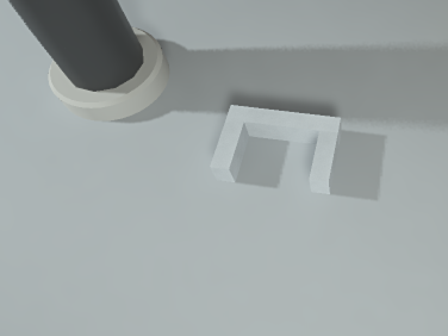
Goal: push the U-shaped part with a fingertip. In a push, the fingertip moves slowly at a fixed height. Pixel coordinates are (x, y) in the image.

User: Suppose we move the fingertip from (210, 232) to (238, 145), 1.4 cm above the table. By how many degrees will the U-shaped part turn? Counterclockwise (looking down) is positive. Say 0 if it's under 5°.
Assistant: -24
